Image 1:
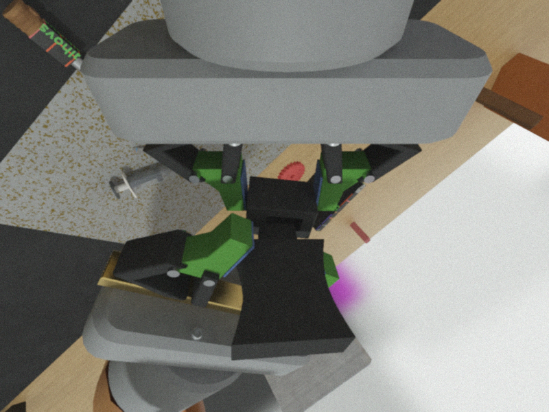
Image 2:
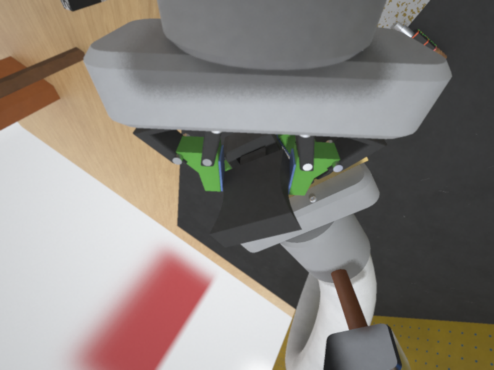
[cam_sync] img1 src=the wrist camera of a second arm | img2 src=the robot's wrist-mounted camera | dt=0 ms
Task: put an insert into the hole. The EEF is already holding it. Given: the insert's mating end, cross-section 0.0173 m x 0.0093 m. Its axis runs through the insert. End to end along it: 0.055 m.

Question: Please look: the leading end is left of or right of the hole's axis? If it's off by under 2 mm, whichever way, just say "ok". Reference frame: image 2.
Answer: right
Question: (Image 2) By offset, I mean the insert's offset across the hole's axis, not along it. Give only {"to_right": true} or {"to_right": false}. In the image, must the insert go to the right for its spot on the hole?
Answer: {"to_right": false}
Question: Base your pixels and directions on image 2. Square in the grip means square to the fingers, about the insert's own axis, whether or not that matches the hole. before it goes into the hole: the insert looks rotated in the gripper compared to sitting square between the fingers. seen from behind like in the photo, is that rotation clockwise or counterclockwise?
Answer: counterclockwise
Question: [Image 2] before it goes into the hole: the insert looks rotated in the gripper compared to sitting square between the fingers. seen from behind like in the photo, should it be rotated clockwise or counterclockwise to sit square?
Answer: clockwise
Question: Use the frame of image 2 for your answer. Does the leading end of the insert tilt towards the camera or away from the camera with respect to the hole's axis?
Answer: towards
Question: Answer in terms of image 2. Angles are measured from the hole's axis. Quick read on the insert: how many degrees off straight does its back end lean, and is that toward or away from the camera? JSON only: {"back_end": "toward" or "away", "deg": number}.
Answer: {"back_end": "away", "deg": 6}
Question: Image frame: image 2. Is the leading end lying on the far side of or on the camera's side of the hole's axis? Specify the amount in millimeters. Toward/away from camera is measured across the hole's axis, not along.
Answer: 3.2 mm to the camera's side
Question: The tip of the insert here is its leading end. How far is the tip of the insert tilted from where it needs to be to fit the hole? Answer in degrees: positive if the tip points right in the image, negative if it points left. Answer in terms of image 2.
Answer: +3°
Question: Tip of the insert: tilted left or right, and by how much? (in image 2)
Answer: Right by 3°
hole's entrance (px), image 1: (283, 224)
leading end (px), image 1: (275, 229)
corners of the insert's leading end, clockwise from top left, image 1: (260, 223), (292, 223), (290, 235), (258, 235)
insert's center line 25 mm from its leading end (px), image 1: (281, 272)
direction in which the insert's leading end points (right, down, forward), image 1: [-0.10, -0.67, 0.74]
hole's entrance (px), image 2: (251, 158)
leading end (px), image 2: (256, 156)
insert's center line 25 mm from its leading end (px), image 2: (255, 185)
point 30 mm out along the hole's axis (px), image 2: (252, 189)
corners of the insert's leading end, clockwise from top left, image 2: (241, 156), (264, 147), (270, 157), (248, 165)
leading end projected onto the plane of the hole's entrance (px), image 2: (255, 154)
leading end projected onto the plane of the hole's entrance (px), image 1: (275, 225)
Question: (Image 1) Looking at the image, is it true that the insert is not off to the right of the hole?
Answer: Yes
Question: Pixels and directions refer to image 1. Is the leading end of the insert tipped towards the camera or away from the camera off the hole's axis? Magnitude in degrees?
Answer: 3 degrees away
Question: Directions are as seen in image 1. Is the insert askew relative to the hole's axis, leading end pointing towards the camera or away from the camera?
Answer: away
